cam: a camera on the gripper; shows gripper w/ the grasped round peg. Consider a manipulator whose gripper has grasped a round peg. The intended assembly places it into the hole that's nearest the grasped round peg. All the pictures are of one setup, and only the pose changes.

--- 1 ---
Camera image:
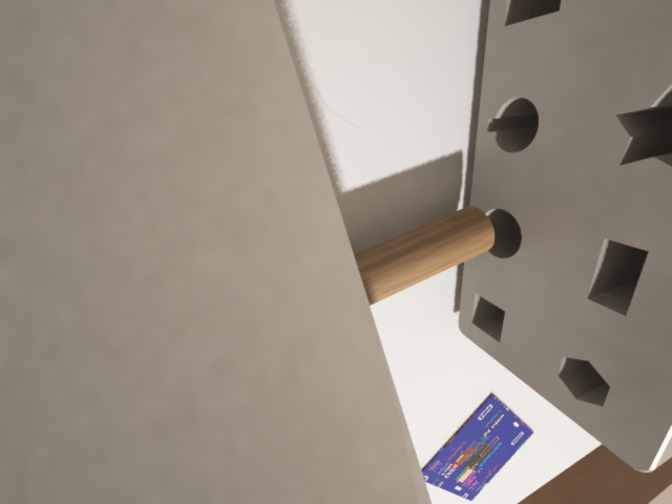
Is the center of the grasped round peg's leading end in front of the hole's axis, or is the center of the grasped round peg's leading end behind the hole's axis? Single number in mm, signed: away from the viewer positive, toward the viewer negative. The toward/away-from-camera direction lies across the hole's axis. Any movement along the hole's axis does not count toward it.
5.1

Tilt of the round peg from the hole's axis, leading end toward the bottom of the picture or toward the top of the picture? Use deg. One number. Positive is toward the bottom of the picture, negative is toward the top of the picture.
-8

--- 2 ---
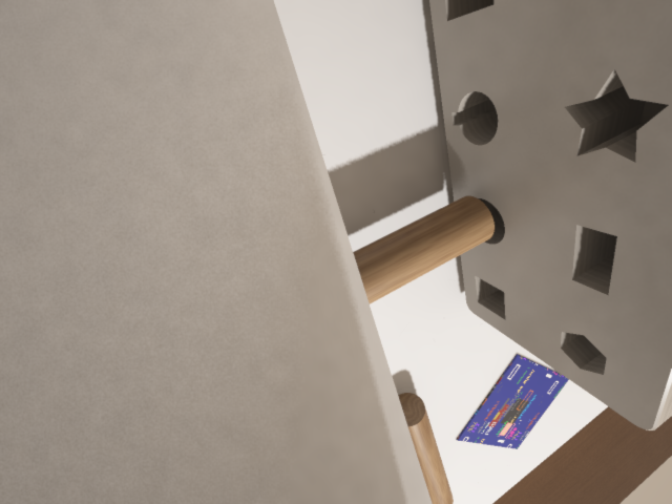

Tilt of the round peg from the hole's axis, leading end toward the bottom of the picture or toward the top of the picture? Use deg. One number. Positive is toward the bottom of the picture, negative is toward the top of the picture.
0

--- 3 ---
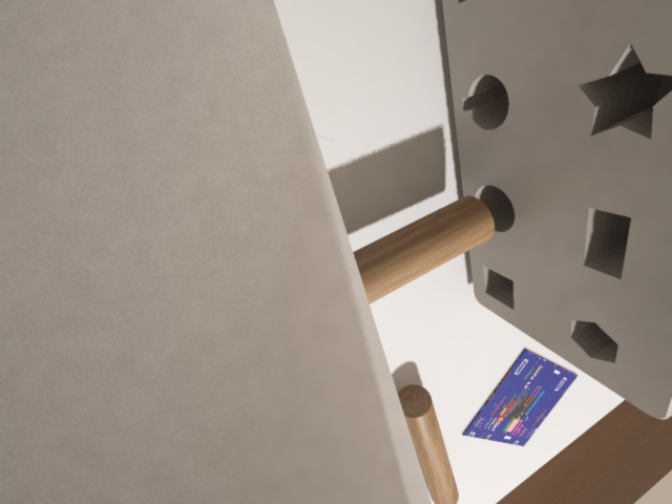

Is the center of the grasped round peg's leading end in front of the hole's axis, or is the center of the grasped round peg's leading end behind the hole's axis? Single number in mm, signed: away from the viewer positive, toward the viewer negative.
2.1

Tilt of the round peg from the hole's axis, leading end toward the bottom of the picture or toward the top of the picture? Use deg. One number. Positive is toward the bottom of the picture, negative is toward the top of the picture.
-1
